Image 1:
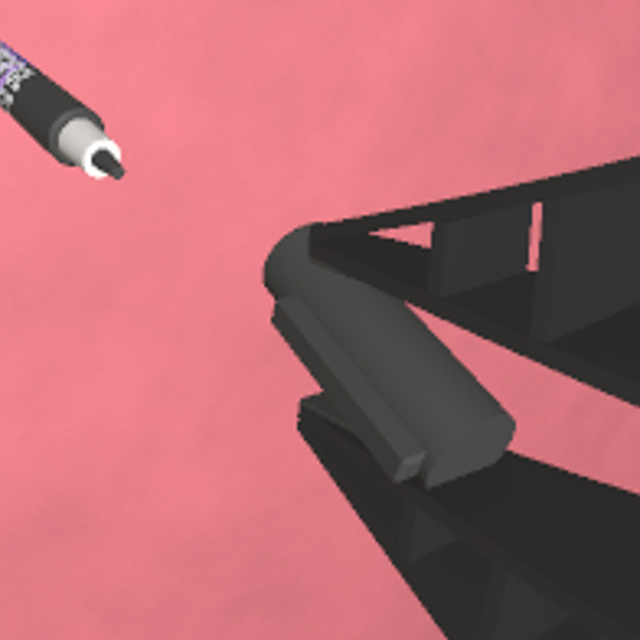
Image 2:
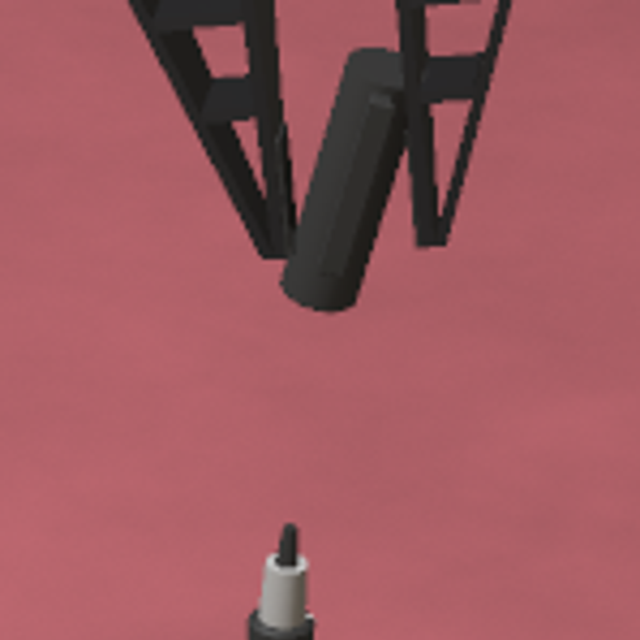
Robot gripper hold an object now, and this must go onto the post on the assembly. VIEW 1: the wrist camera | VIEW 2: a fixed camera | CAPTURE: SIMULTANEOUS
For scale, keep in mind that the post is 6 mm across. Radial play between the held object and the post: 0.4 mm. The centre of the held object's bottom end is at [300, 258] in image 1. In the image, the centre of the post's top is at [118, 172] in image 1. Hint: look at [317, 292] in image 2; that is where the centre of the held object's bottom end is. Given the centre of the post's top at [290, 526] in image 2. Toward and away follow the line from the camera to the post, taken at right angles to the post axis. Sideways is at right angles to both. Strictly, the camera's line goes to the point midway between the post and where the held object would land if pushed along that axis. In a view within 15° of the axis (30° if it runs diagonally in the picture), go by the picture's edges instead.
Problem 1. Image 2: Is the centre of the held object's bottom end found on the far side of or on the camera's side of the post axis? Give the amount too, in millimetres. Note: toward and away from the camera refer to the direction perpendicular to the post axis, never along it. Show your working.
Image 2: leading end at [317, 292], post at [290, 526]
Image 1: leading end at [300, 258], post at [118, 172]
Let g be the gap along the axis, d the offset away from image 2's camera, and s the offset to the right in image 2
s ≈ 0.7 mm
In image 2 it looks 29.2 mm out along the axis: 0.87 g + 0.49 d = 29.2
In image 1 it looks -5.4 mm across the axis (down is positive): -0.7 d + 0.71 s = -5.4
Solving: g = 28.8 mm, d = 8.4 mm
Final answer: 8.4 mm to the far side
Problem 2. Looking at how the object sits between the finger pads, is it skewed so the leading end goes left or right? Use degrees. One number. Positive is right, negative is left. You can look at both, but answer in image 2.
-21
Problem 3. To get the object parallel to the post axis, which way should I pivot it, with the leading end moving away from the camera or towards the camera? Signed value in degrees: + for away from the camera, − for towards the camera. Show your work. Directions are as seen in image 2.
If it were straight, the object would be seen about 64° from end-on
It's seen about 61° from end-on
Its back end leans 64 - 61 = 3° towards the camera, so its leading end points away from the camera
Final answer: -3
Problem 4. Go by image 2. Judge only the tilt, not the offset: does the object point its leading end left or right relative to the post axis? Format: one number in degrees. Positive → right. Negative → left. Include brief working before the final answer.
Leading end at [317, 292]
30 mm back along its center line: [384, 77]
If it were straight, that would be at [339, 64]
The difference has a component of 46.0 px right
At about 8.4 px/mm, that's 46.0 / 8.4 = 5.5 mm
Its back end leans asin(5.5 / 30) = 11° that way, so its leading end points left
Final answer: -11
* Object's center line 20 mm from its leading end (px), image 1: [403, 377]
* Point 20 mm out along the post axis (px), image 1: [194, 236]
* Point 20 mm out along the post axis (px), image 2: [303, 385]
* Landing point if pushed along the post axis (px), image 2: [298, 495]
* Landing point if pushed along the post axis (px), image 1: [176, 167]
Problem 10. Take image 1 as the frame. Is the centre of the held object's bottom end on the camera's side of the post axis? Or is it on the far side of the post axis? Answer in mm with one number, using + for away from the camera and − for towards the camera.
+6.7
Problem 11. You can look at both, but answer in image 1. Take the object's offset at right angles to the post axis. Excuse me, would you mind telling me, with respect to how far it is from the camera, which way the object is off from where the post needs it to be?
Too far from the camera
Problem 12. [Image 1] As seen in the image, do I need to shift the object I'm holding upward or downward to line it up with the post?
downward
